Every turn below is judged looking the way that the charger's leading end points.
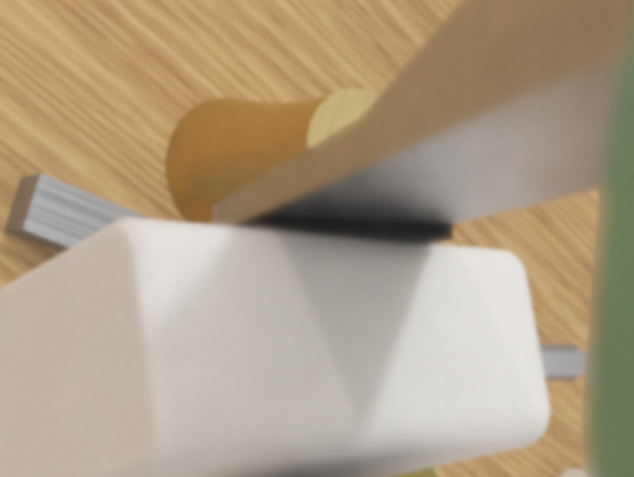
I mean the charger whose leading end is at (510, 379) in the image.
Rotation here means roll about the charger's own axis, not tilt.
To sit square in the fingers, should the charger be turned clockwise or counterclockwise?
Clockwise
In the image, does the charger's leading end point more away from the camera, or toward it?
Away
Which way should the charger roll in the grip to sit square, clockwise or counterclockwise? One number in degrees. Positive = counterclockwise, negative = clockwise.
-13
